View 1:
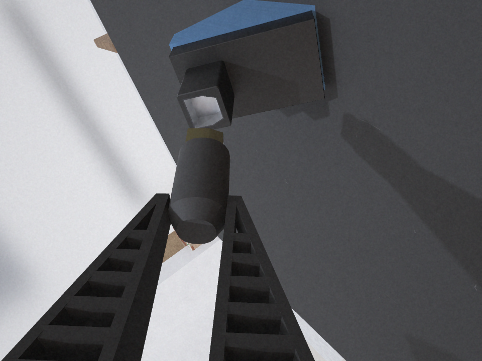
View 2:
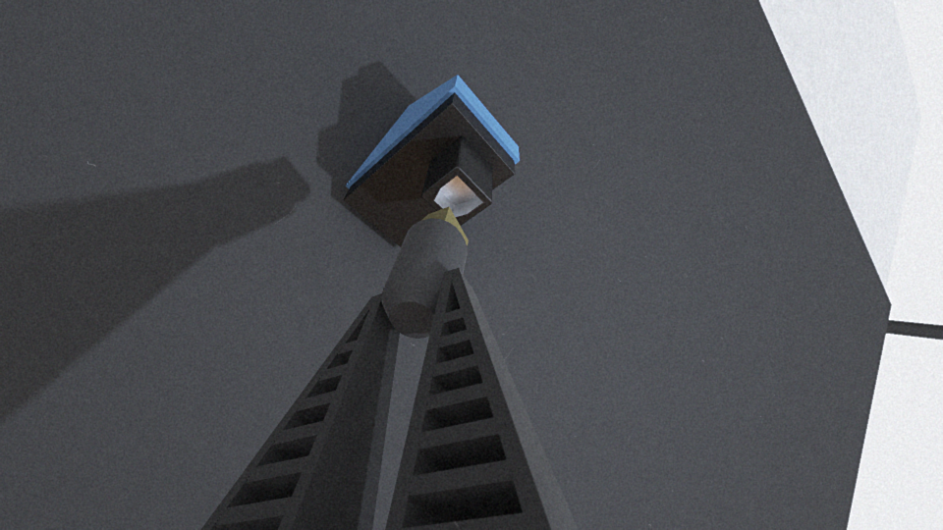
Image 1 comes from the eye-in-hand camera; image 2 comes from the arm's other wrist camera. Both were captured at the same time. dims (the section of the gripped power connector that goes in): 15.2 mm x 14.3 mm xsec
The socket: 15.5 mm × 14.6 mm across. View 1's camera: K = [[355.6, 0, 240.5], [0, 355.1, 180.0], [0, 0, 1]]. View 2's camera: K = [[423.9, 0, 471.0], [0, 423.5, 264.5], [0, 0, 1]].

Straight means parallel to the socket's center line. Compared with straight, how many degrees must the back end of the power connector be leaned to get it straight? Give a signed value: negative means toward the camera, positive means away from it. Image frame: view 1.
-4°

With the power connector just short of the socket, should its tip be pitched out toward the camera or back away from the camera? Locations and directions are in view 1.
Back away from the camera

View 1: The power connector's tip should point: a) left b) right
b

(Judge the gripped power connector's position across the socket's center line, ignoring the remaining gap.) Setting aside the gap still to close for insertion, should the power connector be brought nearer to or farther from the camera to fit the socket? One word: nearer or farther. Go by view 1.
nearer

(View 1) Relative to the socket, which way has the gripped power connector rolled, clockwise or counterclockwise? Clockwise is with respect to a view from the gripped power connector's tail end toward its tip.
clockwise
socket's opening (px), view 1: (204, 111)
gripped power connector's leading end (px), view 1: (206, 142)
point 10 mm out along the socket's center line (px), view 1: (201, 123)
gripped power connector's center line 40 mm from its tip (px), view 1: (198, 217)
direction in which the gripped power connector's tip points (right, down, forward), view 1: [0.01, -0.72, 0.69]
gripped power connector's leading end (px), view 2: (441, 229)
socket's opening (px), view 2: (456, 199)
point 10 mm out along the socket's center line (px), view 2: (454, 213)
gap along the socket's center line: 21 mm
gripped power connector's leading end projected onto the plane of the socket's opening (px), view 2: (446, 198)
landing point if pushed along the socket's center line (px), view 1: (211, 115)

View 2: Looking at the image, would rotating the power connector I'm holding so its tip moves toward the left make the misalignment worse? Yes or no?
No
